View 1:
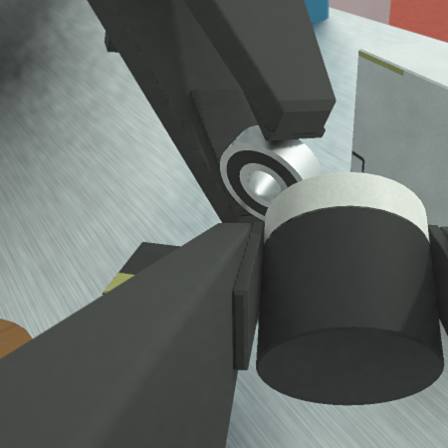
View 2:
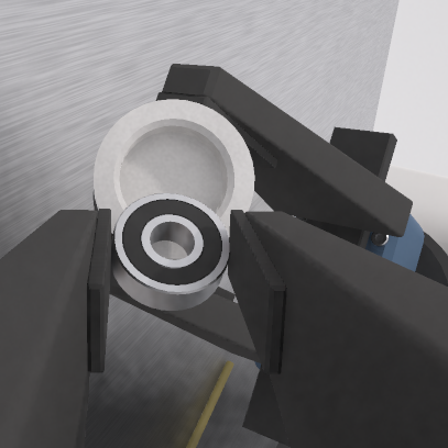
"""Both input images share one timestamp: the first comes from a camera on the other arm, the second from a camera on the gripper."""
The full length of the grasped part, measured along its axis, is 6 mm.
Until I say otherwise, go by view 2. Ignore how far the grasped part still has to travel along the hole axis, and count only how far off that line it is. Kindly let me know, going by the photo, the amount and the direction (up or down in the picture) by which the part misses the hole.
Down, 16 mm
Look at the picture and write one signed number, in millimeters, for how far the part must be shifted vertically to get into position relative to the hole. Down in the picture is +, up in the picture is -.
-16 mm
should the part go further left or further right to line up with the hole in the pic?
further right
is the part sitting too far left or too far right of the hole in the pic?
too far left
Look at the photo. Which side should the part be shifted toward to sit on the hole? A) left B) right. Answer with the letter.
B
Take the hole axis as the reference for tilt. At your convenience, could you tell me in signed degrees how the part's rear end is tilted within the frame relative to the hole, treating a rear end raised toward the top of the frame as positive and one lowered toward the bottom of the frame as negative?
+27°
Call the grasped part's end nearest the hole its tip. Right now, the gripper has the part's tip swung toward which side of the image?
Left
